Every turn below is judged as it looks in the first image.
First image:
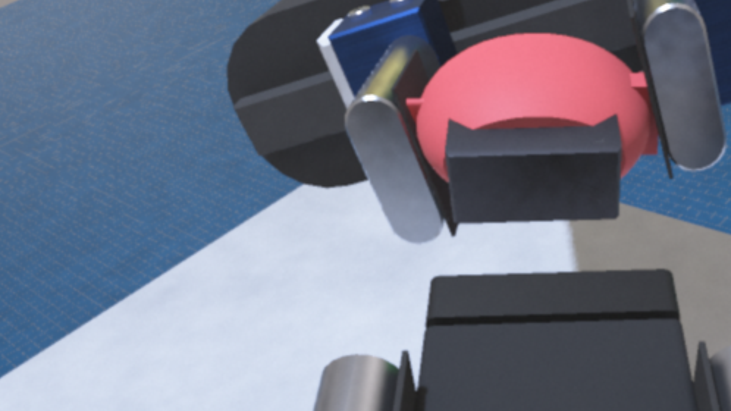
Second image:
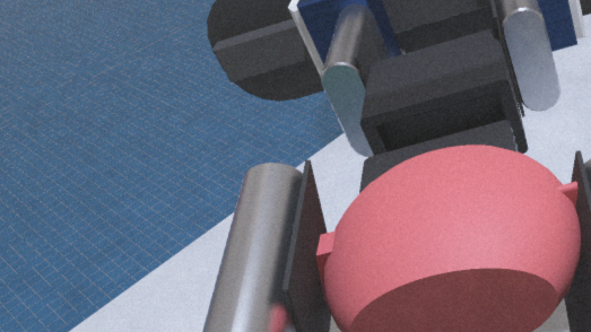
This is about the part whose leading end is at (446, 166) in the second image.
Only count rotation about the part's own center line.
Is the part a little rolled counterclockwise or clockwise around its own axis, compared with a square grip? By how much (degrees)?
Clockwise, 15.8°
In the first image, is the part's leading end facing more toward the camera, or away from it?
Toward
